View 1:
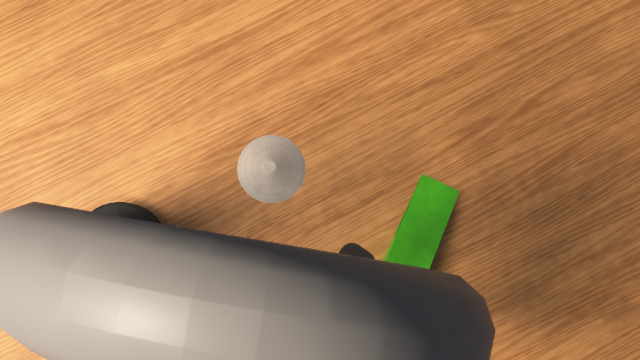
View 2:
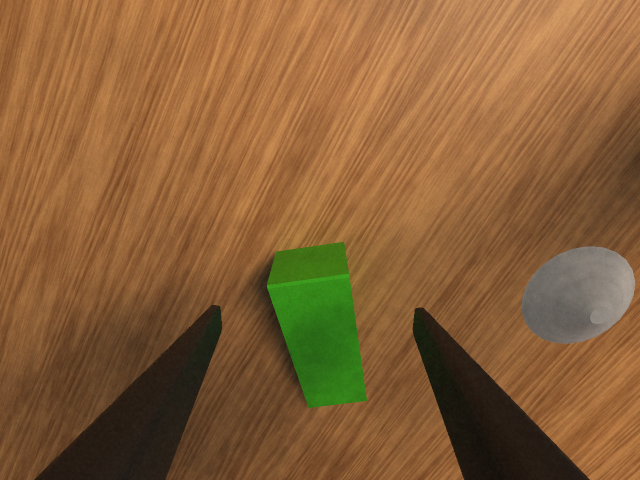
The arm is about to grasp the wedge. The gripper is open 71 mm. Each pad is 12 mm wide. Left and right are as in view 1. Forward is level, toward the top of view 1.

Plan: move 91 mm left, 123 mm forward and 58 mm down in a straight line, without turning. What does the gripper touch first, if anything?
Nothing
